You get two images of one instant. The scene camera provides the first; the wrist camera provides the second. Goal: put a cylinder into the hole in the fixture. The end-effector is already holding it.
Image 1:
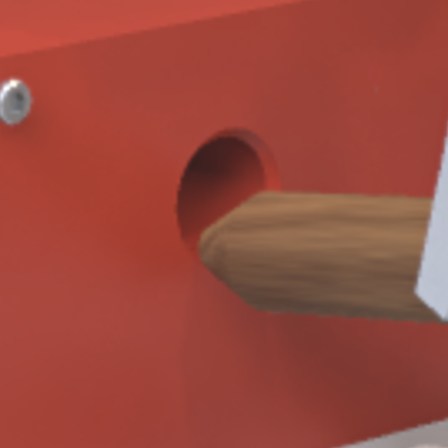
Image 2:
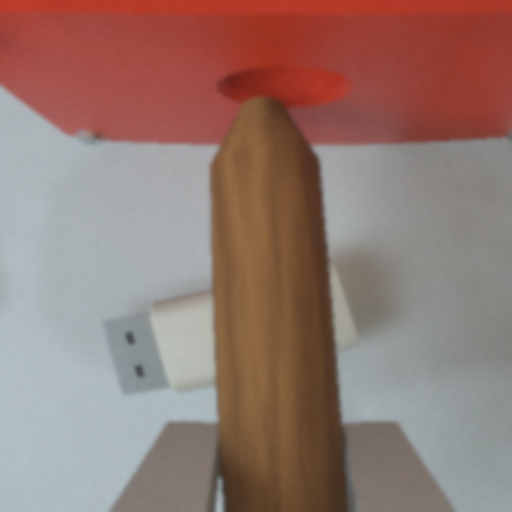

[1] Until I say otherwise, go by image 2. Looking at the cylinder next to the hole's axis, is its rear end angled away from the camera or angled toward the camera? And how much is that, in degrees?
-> Toward, 7°

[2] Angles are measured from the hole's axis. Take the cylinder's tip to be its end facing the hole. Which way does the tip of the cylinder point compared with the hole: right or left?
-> Left

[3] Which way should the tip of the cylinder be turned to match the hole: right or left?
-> Right

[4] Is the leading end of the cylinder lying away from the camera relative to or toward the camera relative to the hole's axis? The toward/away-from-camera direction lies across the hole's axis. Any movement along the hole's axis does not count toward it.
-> Away

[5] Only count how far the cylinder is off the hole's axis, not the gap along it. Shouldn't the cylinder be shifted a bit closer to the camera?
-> Yes

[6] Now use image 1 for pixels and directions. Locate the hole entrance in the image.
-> x=228, y=199

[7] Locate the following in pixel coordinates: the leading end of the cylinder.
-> x=213, y=248

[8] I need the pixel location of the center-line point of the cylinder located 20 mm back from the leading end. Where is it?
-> x=339, y=255

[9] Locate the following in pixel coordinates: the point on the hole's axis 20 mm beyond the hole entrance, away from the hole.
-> x=348, y=224

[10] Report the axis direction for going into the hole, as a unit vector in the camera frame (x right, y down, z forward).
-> [-0.54, -0.12, 0.83]

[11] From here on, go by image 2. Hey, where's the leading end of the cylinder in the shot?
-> x=262, y=104

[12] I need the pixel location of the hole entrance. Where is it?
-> x=284, y=89

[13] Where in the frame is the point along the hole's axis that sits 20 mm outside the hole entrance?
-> x=285, y=242

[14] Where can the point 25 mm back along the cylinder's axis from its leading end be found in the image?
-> x=271, y=284

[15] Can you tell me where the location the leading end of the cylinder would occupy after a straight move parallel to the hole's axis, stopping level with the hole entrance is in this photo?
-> x=262, y=101

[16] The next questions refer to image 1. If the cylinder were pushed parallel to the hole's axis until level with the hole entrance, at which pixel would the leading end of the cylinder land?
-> x=210, y=247

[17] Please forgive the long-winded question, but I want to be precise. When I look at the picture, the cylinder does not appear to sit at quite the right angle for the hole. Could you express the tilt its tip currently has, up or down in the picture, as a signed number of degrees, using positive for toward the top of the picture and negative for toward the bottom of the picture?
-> -7°

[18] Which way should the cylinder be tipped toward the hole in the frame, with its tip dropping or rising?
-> rising
